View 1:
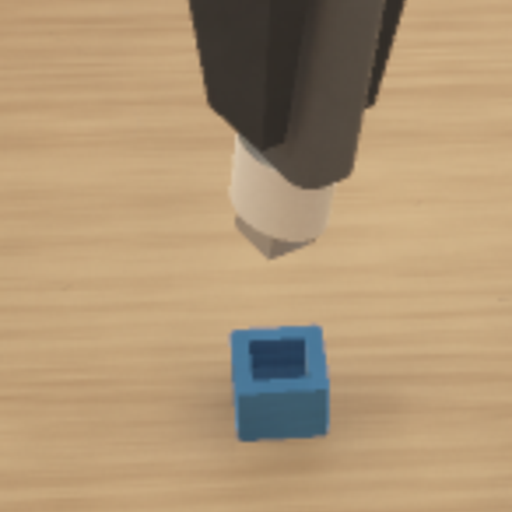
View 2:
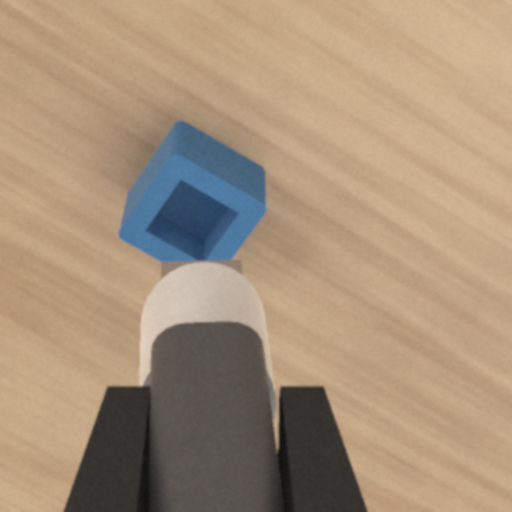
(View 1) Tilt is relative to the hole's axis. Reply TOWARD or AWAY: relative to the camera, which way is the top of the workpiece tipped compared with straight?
TOWARD
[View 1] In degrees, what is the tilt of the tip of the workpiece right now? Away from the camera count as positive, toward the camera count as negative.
+2°
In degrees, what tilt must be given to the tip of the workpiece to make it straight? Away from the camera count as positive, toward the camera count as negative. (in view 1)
-2°
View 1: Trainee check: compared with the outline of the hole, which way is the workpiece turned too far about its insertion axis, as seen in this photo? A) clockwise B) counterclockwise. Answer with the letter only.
B
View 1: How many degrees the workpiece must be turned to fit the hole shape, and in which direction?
32° clockwise
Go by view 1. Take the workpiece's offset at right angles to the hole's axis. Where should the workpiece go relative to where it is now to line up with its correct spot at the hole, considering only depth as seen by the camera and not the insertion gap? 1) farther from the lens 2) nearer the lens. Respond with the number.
2
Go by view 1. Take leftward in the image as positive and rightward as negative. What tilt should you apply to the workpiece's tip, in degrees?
-7°
